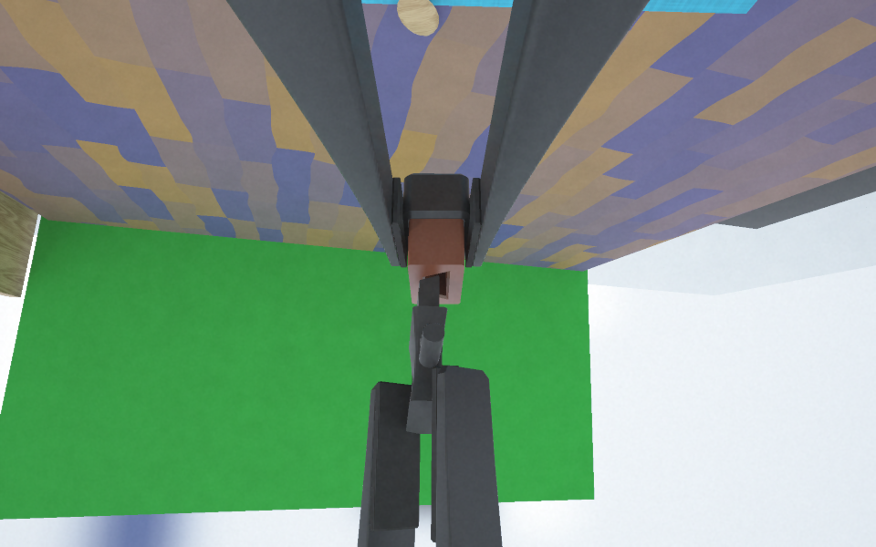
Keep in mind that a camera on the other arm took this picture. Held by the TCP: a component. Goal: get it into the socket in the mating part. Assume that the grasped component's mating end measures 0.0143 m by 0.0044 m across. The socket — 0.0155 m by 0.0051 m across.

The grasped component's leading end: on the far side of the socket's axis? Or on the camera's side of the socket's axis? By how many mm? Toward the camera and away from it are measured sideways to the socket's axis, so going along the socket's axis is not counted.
Camera's side, 0.1 mm
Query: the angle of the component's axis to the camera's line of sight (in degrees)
59 degrees
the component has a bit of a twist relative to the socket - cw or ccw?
cw
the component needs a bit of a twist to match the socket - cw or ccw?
ccw
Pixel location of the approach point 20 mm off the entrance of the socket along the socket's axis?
(435, 368)
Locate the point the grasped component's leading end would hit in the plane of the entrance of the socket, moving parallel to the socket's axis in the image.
(427, 285)
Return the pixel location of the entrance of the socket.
(436, 286)
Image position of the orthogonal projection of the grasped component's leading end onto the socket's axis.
(436, 290)
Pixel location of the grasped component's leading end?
(427, 290)
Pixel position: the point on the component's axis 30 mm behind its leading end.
(425, 414)
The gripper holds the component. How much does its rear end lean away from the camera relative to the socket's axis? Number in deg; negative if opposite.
-8
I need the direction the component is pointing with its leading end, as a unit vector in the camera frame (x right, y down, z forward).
[0.00, -0.84, 0.54]
